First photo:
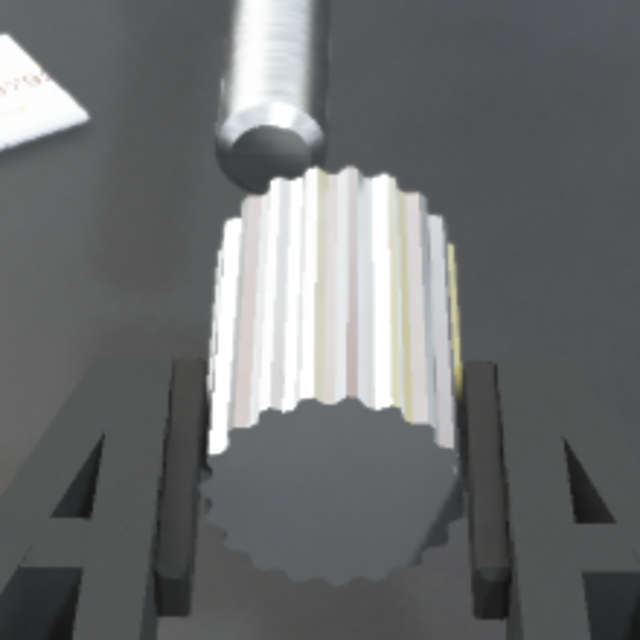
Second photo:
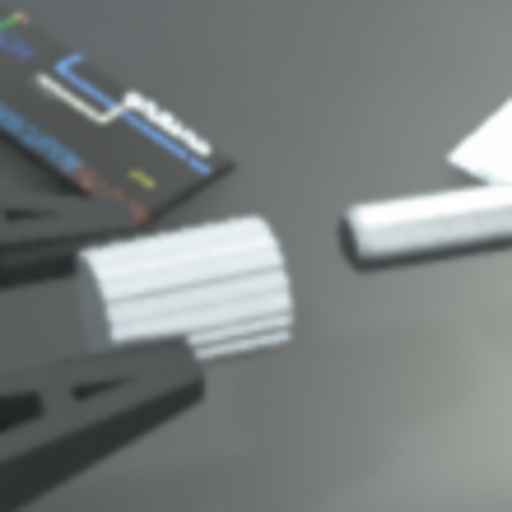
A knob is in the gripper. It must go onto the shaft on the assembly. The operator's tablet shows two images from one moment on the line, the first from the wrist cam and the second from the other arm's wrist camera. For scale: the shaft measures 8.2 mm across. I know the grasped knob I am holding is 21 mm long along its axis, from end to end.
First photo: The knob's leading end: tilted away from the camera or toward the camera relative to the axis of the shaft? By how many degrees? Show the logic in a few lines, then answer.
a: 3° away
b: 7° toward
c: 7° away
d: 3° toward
Leading end at [336, 259]
20 mm back along its center line: [334, 480]
If it were straight, that would be at [333, 465]
The difference has a component of 15.5 px away from the camera
At about 12.7 px/mm, that's 15.5 / 12.7 = 1.2 mm
Its rear end leans asin(1.2 / 20) = 3° that way, so its leading end points toward the camera
Final answer: d
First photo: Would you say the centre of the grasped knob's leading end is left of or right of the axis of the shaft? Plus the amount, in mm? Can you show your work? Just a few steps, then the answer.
Leading end at [336, 259], shaft at [270, 158]
Gap along the axis ≈ 12.2 mm
Pushed straight on, it lands at [338, 157]
Its miss has a component of 67.5 px right
Scale that way ≈ 13.83 px/mm
Offset = 67.5 / 13.83 = 4.9 mm
Final answer: Right, 4.9 mm
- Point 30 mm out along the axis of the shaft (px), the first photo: [252, 442]
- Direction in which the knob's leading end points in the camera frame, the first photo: [0.00, -0.54, 0.84]
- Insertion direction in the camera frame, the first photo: [0.00, -0.49, 0.87]
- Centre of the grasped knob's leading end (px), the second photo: [267, 283]
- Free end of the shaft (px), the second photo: [348, 241]
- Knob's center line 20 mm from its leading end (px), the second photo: [104, 317]
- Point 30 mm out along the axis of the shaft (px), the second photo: [110, 279]
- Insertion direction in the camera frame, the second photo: [0.96, -0.15, 0.25]
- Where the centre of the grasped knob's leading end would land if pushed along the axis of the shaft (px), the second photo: [363, 267]
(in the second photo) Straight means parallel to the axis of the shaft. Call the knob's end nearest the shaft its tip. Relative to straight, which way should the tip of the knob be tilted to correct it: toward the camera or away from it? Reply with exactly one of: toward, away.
away
